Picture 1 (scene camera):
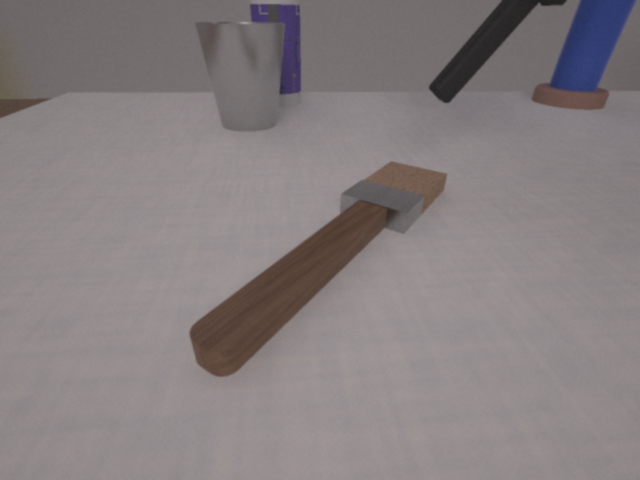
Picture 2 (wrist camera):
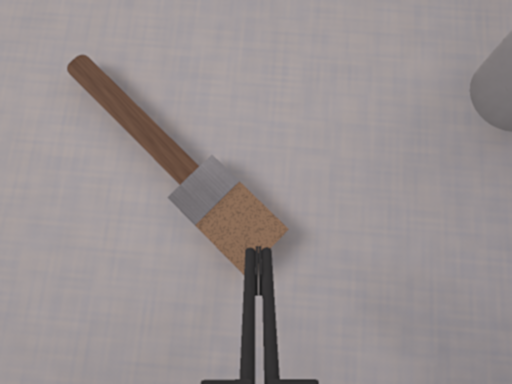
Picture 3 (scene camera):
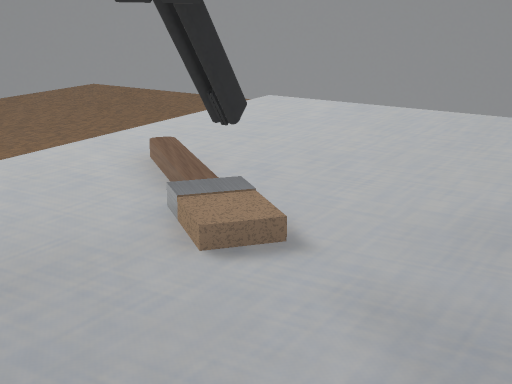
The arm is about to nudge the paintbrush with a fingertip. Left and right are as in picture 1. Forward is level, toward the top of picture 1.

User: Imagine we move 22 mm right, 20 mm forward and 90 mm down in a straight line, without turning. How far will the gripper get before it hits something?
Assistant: About 59 mm
